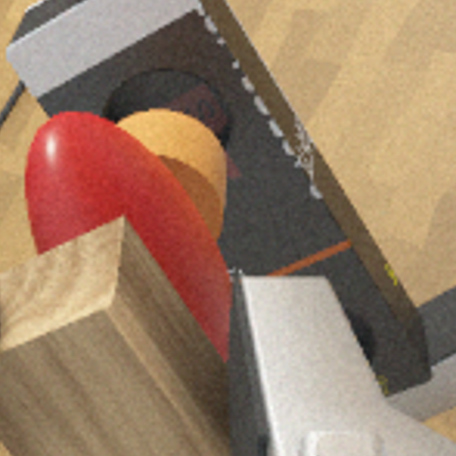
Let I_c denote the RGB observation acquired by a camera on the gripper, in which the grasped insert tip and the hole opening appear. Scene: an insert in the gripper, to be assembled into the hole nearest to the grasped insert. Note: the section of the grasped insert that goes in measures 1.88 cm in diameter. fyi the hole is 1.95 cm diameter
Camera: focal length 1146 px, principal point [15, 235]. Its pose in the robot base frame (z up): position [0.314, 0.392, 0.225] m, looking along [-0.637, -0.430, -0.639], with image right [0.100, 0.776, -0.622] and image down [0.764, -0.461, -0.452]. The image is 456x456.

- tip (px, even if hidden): [161, 166]
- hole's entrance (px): [166, 130]
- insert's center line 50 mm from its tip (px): [118, 387]
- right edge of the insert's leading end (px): [223, 177]
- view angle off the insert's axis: 29 degrees
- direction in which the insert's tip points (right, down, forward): [0.20, -0.53, 0.83]
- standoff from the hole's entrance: 14.7 mm
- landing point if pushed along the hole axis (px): [169, 120]
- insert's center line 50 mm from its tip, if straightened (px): [121, 387]

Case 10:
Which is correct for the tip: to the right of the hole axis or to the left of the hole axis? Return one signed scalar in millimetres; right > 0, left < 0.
0.2

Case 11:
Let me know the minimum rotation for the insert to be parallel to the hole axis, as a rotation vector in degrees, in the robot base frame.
[0, 0, 0]

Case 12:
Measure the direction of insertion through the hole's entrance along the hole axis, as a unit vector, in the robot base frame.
[-0.91, 0.04, -0.41]

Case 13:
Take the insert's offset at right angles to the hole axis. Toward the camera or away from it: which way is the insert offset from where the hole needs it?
Toward

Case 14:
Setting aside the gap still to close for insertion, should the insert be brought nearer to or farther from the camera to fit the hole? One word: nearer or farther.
farther

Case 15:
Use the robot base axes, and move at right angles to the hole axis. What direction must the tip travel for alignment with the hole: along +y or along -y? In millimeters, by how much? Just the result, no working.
-y, 1.4 mm

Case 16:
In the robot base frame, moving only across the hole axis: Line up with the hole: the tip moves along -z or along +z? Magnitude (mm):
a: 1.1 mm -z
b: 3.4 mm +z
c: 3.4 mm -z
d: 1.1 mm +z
a
